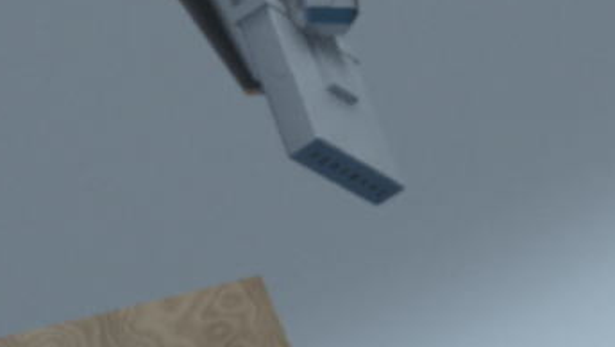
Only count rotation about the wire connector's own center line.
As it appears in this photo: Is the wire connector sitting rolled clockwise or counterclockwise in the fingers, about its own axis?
clockwise
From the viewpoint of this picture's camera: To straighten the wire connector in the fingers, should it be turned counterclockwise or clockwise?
counterclockwise
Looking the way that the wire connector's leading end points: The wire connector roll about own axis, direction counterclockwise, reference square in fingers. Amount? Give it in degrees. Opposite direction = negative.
31
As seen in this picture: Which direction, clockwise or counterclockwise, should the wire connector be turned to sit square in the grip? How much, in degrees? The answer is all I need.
counterclockwise, 31°
